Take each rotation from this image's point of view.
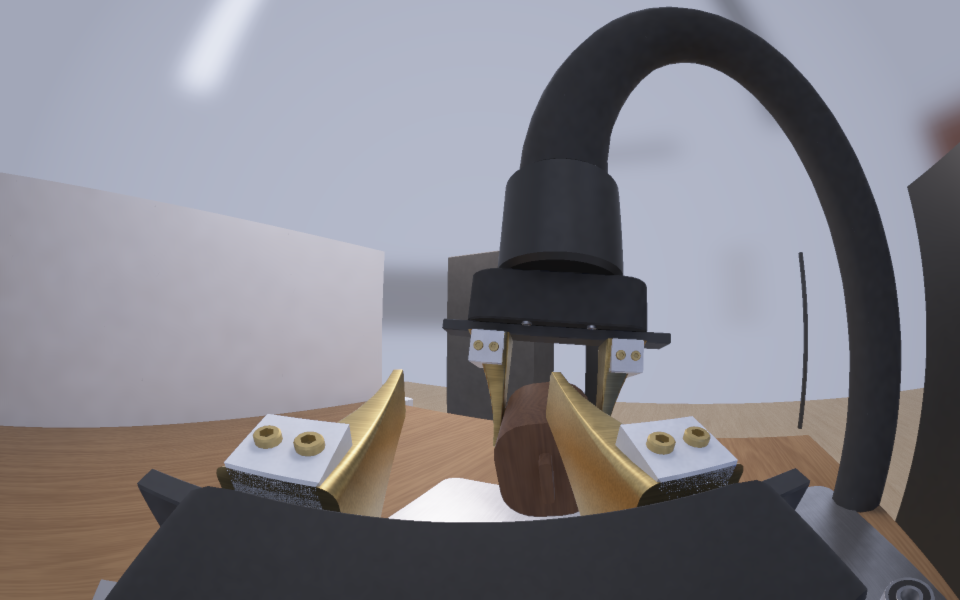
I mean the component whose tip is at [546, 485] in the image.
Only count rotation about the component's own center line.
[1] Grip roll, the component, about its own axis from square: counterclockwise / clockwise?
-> counterclockwise

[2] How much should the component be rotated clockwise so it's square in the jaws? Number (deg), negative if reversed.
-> 11
